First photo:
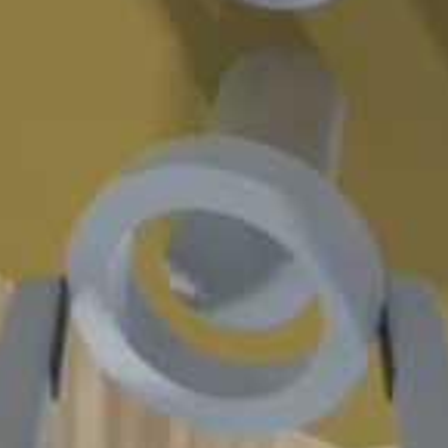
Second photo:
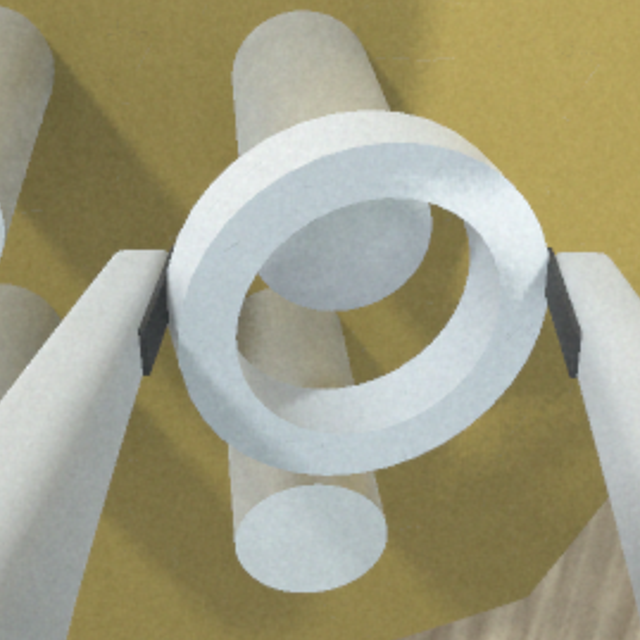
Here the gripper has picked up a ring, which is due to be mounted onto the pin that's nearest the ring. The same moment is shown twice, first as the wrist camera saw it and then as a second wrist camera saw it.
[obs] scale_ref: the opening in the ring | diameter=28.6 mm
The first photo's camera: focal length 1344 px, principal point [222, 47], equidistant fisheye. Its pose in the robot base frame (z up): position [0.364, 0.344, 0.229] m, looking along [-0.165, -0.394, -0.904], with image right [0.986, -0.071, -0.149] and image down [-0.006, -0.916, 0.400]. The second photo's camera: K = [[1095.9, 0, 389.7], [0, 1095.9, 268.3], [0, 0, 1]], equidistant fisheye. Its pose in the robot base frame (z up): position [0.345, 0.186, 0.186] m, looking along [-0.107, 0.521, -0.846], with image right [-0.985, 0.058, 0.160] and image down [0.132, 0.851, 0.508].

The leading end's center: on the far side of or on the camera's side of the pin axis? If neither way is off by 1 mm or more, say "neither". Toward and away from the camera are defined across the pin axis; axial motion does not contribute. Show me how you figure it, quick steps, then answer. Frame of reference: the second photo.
The second photo: leading end at [348, 281], pin at [339, 232]
The first photo: leading end at [233, 272], pin at [240, 265]
Let g be the gap along the axis, d the offset away from the second photo's camera, and s the offset to the right in the second photo
s ≈ -0.4 mm
In the second photo it looks 5.5 mm out along the axis: 0.49 g + 0.87 d = 5.5
In the first photo it looks 1.2 mm out along the axis: 0.56 g - 0.76 d + 0.33 s = 1.2
Solving: g = 6.2 mm, d = 2.8 mm
Final answer: far side

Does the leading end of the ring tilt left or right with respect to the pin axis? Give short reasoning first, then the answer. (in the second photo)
Leading end at [348, 281]
10 mm back along its center line: [376, 330]
If it were straight, that would be at [361, 332]
The difference has a component of 15.9 px right
At about 9.85 px/mm, that's 15.9 / 9.85 = 1.6 mm
Its rear end leans asin(1.6 / 10) = 9° that way, so its leading end points left
Final answer: left

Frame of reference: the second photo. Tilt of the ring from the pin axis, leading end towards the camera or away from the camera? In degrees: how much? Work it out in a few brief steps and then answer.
Leading end at [348, 281]
10 mm back along its center line: [376, 330]
If it were straight, that would be at [361, 332]
The difference has a component of 2.7 px away from the camera
At about 8.07 px/mm, that's 2.7 / 8.07 = 0.3 mm
Its rear end leans asin(0.3 / 10) = 2° that way, so its leading end points towards the camera
Final answer: towards, 2°
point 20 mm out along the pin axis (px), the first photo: [218, 353]
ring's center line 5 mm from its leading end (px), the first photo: [221, 293]
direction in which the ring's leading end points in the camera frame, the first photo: [0.31, -0.39, 0.87]
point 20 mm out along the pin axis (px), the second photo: [364, 331]
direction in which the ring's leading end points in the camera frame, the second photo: [-0.32, -0.49, 0.81]
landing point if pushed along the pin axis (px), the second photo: [341, 253]
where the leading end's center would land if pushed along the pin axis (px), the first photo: [239, 247]
